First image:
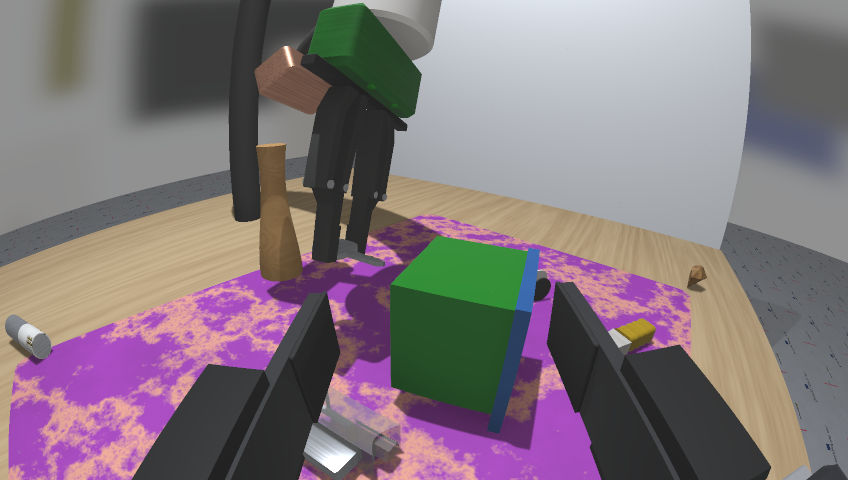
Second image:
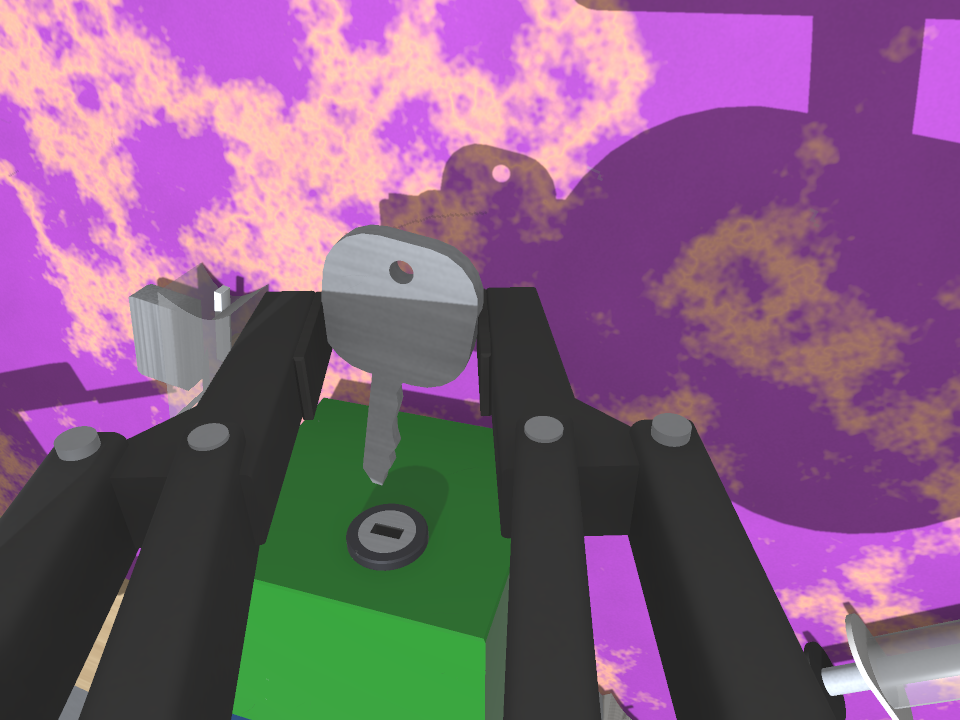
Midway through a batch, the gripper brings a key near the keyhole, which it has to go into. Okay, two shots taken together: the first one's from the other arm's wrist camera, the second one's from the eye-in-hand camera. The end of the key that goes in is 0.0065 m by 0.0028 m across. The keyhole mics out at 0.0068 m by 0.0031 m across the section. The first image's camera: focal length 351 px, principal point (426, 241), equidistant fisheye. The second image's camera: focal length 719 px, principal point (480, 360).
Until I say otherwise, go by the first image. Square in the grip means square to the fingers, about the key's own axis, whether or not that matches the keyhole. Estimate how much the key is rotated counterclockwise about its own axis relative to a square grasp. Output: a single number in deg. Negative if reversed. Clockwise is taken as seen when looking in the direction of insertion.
-16
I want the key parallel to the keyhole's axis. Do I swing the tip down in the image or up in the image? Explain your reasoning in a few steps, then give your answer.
Tip at (384, 263)
30 mm back along its center line: (344, 251)
If it were straight, that would be at (339, 254)
The difference has a component of 3.8 px up in the image
At about 1.64 px/mm, that's 3.8 / 1.64 = 2.3 mm
Its rear end leans asin(2.3 / 30) = 4° that way, so its tip points down in the image
=> up
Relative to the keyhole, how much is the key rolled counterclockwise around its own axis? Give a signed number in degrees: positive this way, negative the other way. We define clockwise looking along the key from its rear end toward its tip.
+3
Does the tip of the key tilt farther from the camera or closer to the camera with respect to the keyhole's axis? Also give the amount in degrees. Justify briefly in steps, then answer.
Tip at (384, 263)
30 mm back along its center line: (344, 251)
If it were straight, that would be at (339, 254)
The difference has a component of 3.8 px farther from the camera
At about 0.82 px/mm, that's 3.8 / 0.82 = 4.6 mm
Its rear end leans asin(4.6 / 30) = 9° that way, so its tip points closer to the camera
=> closer, 9°
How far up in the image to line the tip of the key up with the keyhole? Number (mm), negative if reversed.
-6.3
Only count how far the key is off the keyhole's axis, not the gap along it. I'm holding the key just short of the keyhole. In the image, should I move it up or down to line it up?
down
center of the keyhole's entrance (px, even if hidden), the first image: (415, 282)
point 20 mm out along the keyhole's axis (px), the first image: (382, 275)
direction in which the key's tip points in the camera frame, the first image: [0.87, 0.22, -0.44]
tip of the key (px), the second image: (380, 479)
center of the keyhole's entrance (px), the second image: (387, 531)
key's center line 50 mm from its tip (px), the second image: (407, 247)
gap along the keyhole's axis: 20.4 mm
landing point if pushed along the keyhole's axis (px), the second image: (387, 553)
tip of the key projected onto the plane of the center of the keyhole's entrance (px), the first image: (417, 270)
